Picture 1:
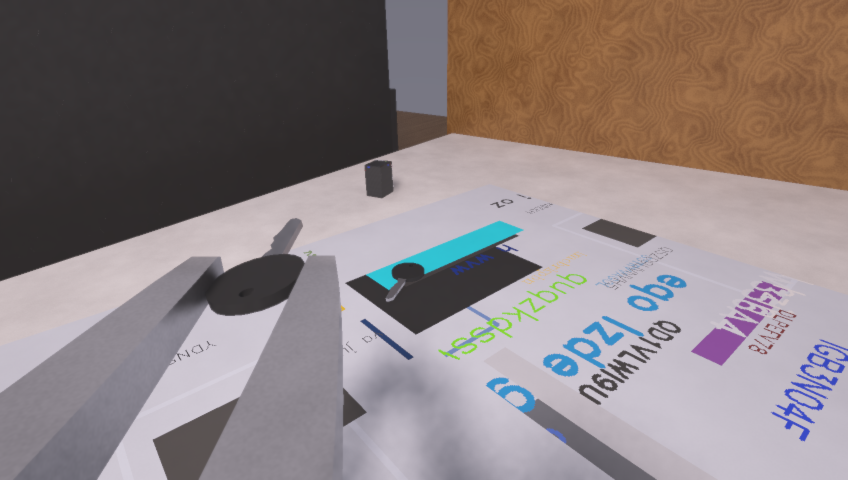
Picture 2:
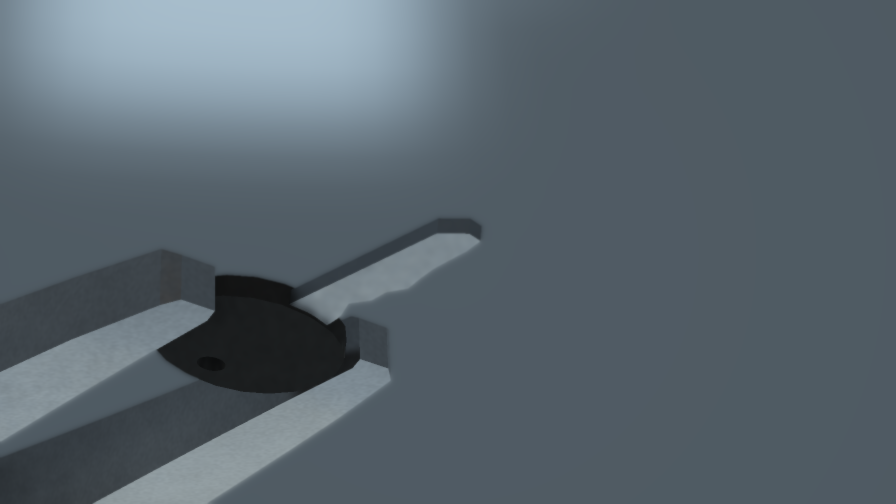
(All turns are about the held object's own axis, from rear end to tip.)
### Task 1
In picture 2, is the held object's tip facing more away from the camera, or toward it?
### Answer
Toward

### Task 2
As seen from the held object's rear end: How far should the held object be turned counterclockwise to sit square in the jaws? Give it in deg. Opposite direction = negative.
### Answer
-9.9
